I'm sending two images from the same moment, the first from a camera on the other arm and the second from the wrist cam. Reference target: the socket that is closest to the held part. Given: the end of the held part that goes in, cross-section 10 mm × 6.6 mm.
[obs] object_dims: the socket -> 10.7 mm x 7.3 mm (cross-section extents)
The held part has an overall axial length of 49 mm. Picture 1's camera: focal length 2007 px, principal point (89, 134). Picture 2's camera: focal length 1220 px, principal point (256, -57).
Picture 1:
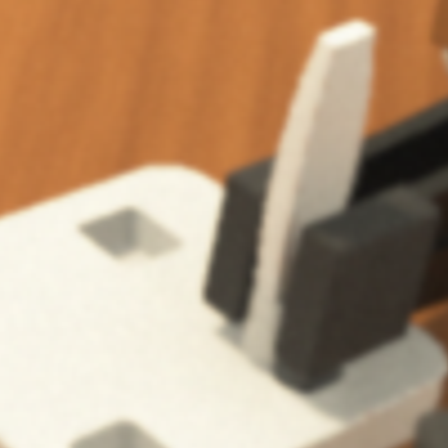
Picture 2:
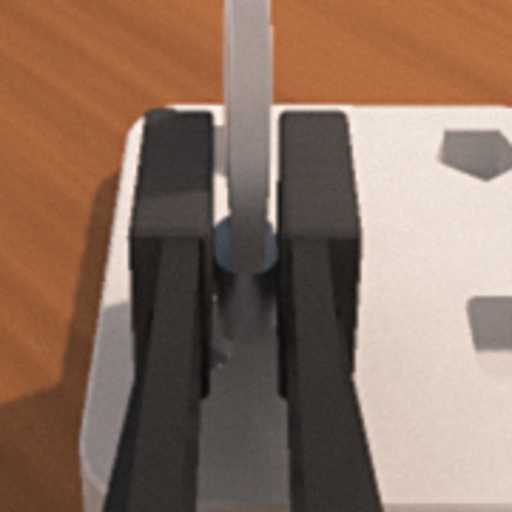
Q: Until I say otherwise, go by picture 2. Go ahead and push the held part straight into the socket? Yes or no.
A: No. Turn the held part 4 deg clockwise, as seen from its top. Shift the held part 5.3 mm to the left and 1.5 mm nearer to the camera. Then guide it straight in.
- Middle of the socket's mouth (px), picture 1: (307, 370)
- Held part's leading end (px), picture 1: (273, 344)
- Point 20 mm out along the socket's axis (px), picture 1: (337, 251)
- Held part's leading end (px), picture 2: (244, 312)
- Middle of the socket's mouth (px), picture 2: (196, 334)
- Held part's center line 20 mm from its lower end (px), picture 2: (245, 165)
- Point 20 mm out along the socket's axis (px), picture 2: (194, 188)
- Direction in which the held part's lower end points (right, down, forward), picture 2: [-0.01, 0.89, 0.45]
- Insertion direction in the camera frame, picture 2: [-0.01, 0.89, 0.45]
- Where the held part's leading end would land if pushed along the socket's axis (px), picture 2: (244, 323)
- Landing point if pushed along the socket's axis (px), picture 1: (271, 353)
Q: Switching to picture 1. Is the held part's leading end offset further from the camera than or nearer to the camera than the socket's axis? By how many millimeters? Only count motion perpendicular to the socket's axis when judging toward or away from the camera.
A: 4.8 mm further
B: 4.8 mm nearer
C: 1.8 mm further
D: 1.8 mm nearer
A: C
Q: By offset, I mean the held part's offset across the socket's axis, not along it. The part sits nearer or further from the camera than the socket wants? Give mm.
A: Further, 1.8 mm.
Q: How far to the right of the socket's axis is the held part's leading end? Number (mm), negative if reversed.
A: -5.3
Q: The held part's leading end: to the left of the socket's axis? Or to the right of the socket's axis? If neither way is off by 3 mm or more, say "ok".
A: Left
